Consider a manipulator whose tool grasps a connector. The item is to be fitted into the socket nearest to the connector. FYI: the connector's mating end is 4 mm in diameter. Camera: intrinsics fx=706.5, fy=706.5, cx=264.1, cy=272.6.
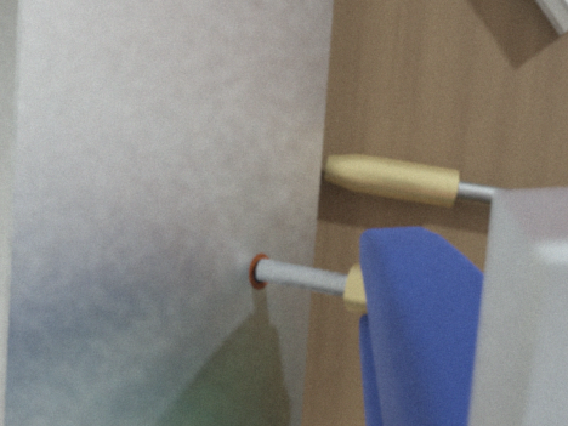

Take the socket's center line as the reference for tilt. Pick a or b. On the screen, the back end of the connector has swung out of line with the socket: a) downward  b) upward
a
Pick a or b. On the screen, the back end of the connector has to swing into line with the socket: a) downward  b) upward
b
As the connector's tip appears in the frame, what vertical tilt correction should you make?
Tip tilted down
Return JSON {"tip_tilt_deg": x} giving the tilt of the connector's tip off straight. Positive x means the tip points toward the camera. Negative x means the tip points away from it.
{"tip_tilt_deg": 11.9}
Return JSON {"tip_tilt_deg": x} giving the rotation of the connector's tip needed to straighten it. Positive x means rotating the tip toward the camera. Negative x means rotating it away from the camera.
{"tip_tilt_deg": -11.9}
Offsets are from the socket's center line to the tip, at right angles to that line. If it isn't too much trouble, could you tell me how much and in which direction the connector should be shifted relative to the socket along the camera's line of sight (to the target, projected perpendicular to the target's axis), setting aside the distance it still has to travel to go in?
1.1 mm away from the camera
